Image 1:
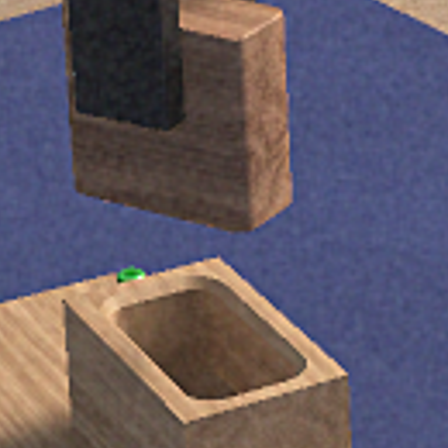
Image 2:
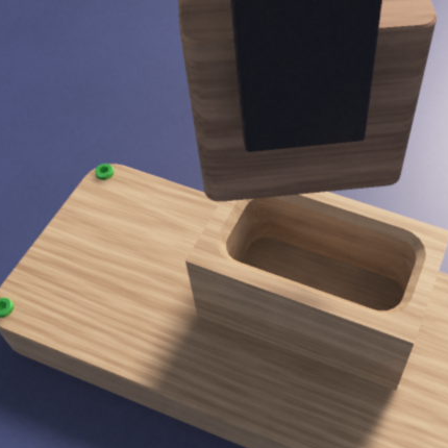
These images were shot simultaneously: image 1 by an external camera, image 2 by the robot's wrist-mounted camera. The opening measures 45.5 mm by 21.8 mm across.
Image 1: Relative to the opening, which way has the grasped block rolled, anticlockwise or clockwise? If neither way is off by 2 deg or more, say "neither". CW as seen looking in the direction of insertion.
Anticlockwise

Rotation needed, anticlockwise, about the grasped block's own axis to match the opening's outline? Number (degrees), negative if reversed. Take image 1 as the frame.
-30

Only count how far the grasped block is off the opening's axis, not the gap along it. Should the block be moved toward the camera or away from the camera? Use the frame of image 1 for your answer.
toward the camera

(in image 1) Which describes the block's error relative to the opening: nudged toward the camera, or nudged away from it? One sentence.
It's nudged away from the camera.
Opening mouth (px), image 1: (202, 335)
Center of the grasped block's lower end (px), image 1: (182, 196)
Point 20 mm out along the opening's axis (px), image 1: (197, 241)
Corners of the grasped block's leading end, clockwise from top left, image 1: (70, 191), (122, 159), (295, 201), (245, 235)
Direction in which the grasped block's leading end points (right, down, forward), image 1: [0.00, 0.94, 0.35]
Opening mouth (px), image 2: (321, 245)
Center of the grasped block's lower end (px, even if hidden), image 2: (299, 163)
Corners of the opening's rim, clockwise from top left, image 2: (254, 186), (423, 241), (397, 313), (217, 250)
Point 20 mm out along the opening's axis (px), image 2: (325, 193)
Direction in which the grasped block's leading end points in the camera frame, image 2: [-0.02, 0.55, 0.83]
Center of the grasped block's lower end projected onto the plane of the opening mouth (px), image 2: (297, 236)
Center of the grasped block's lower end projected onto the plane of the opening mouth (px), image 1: (189, 321)

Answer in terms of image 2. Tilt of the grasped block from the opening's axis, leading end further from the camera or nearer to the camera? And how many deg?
0 deg
